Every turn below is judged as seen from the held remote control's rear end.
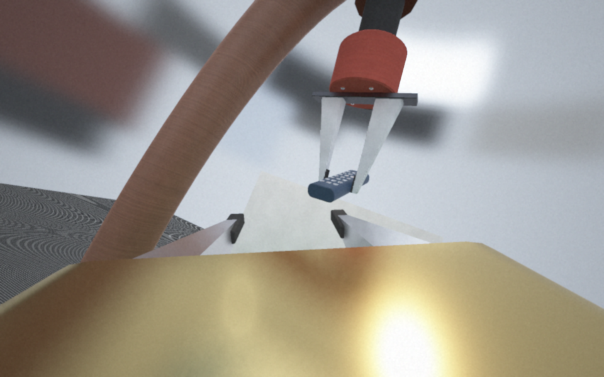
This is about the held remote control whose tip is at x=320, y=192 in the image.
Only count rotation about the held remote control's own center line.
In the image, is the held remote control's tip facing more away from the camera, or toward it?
Toward
